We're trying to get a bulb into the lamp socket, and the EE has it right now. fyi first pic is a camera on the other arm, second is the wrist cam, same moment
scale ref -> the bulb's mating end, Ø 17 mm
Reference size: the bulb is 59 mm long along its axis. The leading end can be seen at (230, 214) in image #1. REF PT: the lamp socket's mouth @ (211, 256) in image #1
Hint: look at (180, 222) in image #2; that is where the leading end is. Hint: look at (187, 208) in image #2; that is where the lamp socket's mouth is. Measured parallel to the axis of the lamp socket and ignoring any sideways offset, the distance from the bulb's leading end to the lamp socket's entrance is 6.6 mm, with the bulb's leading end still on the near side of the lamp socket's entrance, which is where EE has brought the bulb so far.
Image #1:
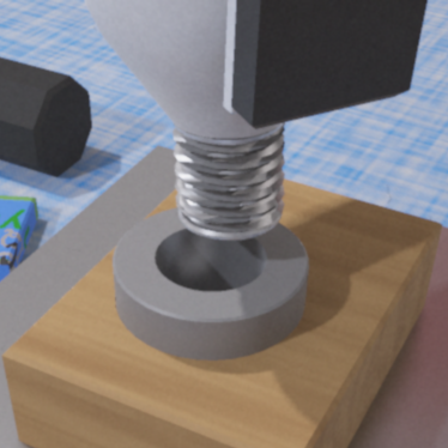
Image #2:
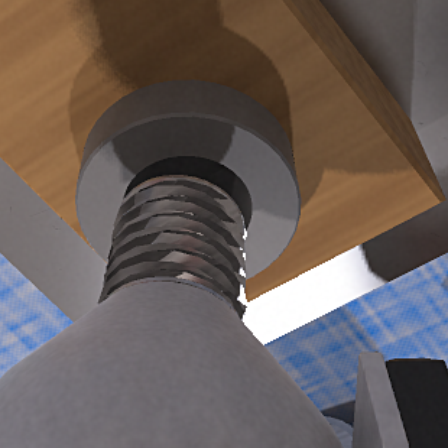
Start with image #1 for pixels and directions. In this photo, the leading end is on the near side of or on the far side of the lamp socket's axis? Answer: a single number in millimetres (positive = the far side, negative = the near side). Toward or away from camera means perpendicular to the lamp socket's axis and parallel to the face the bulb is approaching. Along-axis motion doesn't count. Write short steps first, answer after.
Image #1: leading end at (230, 214), lamp socket at (211, 256)
Image #2: leading end at (180, 222), lamp socket at (187, 208)
Let g be the gap along the axis, d the offset away from image #1's camera, and s the offset to the right in image #1
s ≈ 2.9 mm
In image #1 it looks 6.7 mm out along the axis: 0.81 g + 0.59 d - 0.01 s = 6.7
In image #2 it looks -0.8 mm across the axis (right is positive): -0.89 d + 0.45 s = -0.8
Solving: g = 6.6 mm, d = 2.4 mm
Final answer: 2.4

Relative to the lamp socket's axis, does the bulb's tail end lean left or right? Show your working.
Leading end at (230, 214)
30 mm back along its center line: (226, 21)
If it were straight, that would be at (236, 25)
The difference has a component of 9.5 px left
At about 7.42 px/mm, that's 9.5 / 7.42 = 1.3 mm
Its tail end leans asin(1.3 / 30) = 2° that way, so its leading end points right
Final answer: left
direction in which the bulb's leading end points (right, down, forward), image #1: [0.02, 0.77, 0.64]
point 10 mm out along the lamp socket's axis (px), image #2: (186, 265)
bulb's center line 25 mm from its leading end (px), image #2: (161, 411)
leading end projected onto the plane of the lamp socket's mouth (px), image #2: (181, 187)
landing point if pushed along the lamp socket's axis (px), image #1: (229, 248)
